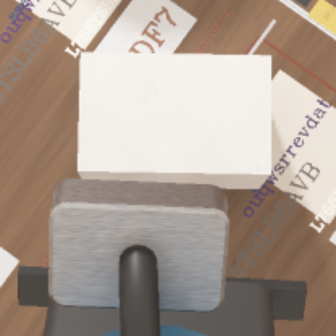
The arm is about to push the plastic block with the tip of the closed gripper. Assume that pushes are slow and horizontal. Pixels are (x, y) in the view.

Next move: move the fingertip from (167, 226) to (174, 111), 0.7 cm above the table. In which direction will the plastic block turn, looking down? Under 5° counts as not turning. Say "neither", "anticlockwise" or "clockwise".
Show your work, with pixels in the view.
In the view, it goes mostly up.
The center of mass is at (174, 124). Projected to the push's height, it's at (173, 132).
The push's line passes through the center of mass.
Pushing up, through the center of mass, slides it with almost no turn.
Answer: neither
